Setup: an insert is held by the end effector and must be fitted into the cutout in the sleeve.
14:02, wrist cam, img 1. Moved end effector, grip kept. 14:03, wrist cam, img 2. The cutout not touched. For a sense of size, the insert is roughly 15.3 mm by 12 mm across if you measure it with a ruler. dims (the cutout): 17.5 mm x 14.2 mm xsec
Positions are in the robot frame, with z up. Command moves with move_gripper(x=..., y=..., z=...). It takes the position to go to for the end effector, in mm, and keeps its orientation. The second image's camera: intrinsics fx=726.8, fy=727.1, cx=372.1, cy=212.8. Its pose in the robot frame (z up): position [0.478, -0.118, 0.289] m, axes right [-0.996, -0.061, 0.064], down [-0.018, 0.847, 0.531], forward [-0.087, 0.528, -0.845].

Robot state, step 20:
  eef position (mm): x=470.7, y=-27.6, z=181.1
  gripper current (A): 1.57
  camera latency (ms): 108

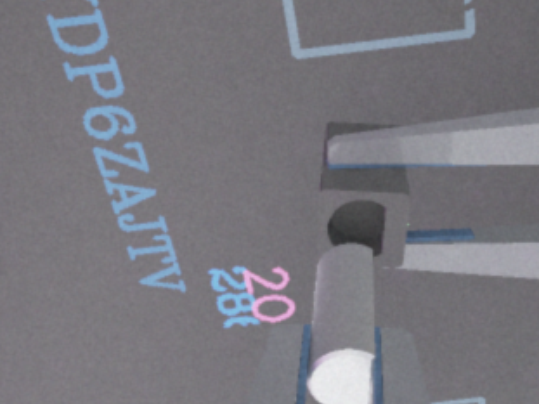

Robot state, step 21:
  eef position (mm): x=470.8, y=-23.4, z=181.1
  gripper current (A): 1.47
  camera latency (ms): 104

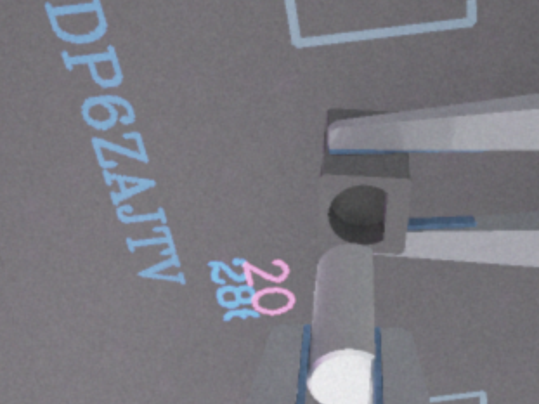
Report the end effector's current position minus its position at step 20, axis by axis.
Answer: x=0.1, y=4.2, z=0.0
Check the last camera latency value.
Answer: 104 ms
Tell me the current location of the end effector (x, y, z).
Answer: x=470.8, y=-23.4, z=181.1
